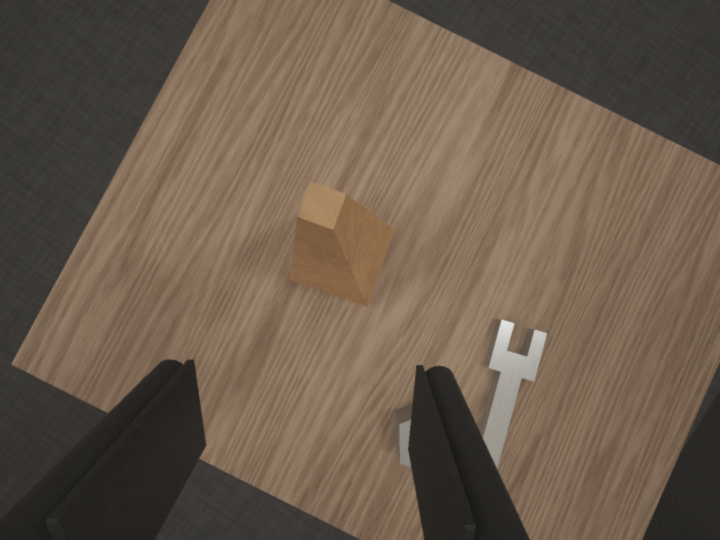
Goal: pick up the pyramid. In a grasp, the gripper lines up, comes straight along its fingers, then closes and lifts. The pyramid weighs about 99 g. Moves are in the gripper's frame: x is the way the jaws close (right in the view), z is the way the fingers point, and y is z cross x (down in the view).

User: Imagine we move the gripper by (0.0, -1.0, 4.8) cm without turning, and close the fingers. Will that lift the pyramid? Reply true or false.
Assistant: false

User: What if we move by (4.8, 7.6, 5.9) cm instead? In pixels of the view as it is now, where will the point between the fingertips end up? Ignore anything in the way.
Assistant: (428, 452)

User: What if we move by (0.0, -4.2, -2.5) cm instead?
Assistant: (268, 254)
